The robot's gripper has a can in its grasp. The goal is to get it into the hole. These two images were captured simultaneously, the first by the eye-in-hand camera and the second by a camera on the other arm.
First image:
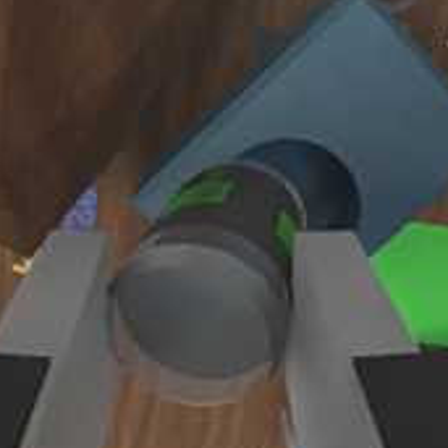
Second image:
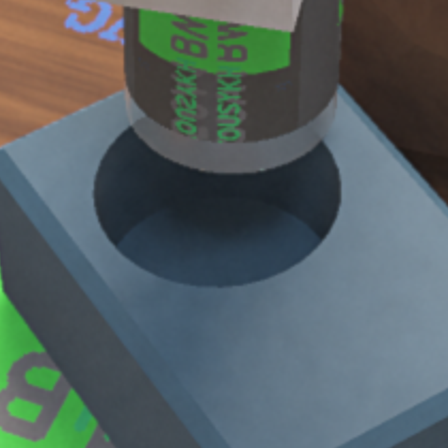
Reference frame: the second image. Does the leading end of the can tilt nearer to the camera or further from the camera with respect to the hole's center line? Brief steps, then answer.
If it were straight, the can would be seen about 42° from end-on
It's seen about 49° from end-on
Its rear end leans 49 - 42 = 7° further from the camera, so its leading end points nearer to the camera
Answer: Nearer

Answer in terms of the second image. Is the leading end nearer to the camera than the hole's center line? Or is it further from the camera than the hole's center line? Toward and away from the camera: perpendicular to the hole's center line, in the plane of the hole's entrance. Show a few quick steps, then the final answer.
The second image: leading end at (231, 115), hole at (217, 189)
The first image: leading end at (240, 218), hole at (286, 211)
Let g be the gap along the axis, d the offset away from the second image's camera, and s the offset to the right in the second image
s ≈ 1.8 mm
In the second image it looks 8.3 mm out along the axis: 0.65 g + 0.76 d = 8.3
In the first image it looks -8.4 mm across the axis (right is positive): -1.0 d - 0.07 s = -8.4
Solving: g = 3.1 mm, d = 8.3 mm
Answer: Further

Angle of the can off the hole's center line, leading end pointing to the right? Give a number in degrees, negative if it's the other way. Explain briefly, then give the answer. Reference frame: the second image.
Leading end at (231, 115)
10 mm back along its center line: (232, 46)
If it were straight, that would be at (229, 54)
The difference has a component of 2.7 px to the right
At about 9.07 px/mm, that's 2.7 / 9.07 = 0.3 mm
Its rear end leans asin(0.3 / 10) = 2° that way, so its leading end points to the left
Answer: -2
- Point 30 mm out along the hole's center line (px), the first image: (296, 283)
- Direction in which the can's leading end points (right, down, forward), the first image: [0.20, -0.17, 0.96]
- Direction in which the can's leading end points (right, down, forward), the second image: [-0.01, 0.70, 0.72]
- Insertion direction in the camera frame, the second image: [0.01, 0.60, 0.80]
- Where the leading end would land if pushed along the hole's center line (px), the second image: (231, 133)
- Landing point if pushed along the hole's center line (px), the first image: (240, 212)
